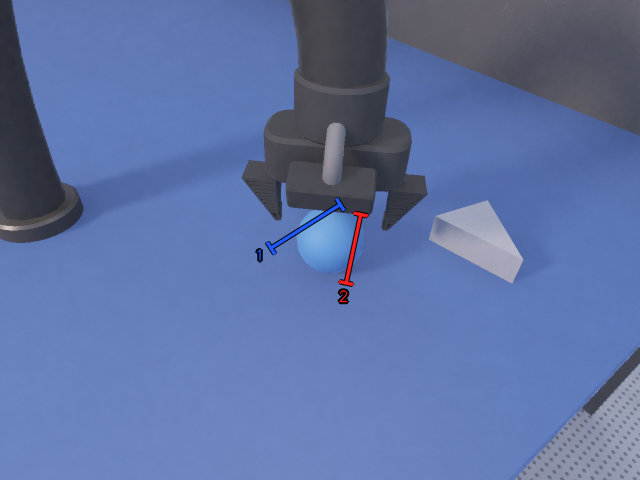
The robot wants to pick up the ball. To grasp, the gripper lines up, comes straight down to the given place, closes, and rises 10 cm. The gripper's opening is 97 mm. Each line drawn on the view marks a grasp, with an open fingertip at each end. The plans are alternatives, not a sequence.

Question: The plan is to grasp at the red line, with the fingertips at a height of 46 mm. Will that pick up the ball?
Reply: No.

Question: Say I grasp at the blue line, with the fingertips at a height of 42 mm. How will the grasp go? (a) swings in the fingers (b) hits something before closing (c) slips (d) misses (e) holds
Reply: c
